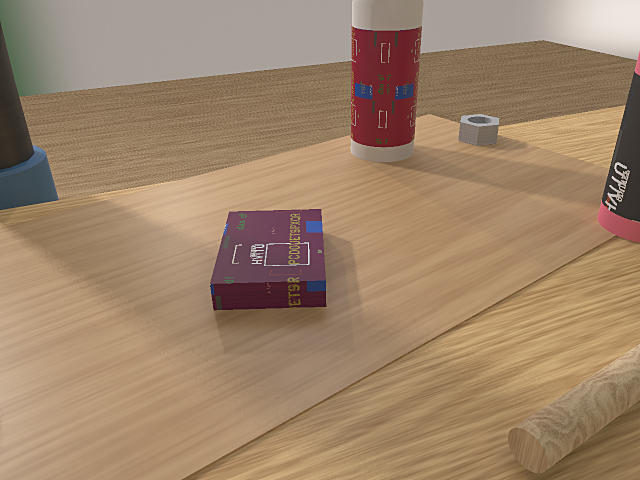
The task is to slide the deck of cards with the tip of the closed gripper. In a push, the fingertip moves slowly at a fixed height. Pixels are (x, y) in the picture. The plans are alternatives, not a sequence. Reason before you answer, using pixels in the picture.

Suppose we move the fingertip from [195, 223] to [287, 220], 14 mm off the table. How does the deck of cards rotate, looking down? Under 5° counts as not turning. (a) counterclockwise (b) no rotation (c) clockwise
Center of mass: [272, 254]
Looking along the push, its line passes 40 mm left of the center of mass.
Pushing on the left turns it clockwise.
Answer: c

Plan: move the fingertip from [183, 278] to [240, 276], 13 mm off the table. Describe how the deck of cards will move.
Center of mass: [272, 254]
Looking along the push, its line passes 32 mm right of the center of mass.
Pushing on the right turns it counterclockwise.
Answer: It slides, and turns counterclockwise by about 20° (seen from above).

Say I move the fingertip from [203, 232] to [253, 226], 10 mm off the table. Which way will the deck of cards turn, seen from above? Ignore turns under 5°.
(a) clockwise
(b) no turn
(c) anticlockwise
Center of mass: [272, 254]
Looking along the push, its line passes 42 mm left of the center of mass.
Pushing on the left turns it clockwise.
Answer: a
